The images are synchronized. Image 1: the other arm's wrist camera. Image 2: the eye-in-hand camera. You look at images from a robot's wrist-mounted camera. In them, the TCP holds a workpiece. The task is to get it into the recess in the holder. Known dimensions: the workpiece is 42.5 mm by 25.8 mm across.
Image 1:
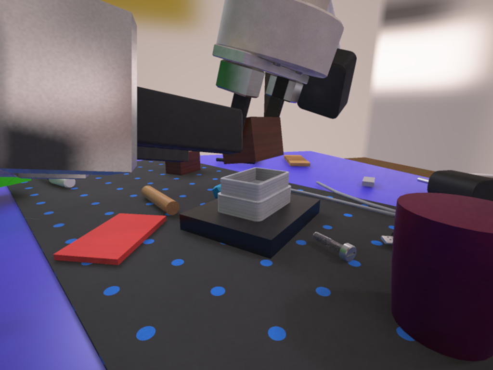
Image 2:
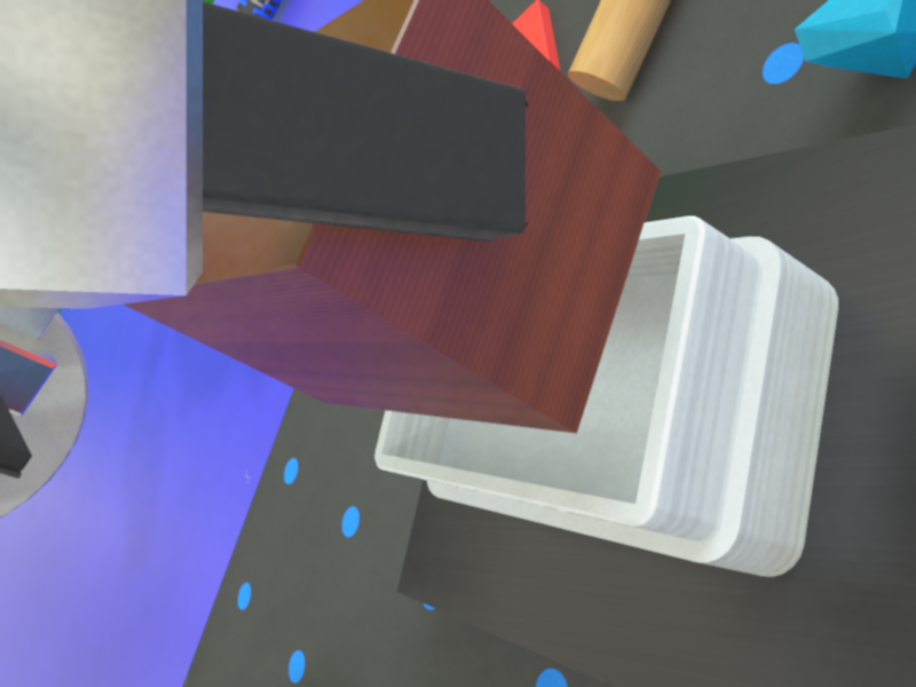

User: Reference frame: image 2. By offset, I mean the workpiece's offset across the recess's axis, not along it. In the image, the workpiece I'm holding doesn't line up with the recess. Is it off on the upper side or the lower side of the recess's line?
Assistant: upper
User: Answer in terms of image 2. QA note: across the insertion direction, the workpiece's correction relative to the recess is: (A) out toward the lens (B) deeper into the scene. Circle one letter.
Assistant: B
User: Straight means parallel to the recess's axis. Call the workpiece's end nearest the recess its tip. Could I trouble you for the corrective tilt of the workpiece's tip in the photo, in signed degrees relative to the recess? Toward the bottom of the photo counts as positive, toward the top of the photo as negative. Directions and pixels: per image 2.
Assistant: -9°
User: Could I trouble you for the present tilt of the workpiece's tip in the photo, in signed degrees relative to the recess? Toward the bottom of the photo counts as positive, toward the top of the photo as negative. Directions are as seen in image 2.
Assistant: +9°
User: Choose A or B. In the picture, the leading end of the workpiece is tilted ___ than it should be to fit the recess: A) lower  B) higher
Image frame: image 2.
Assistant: A
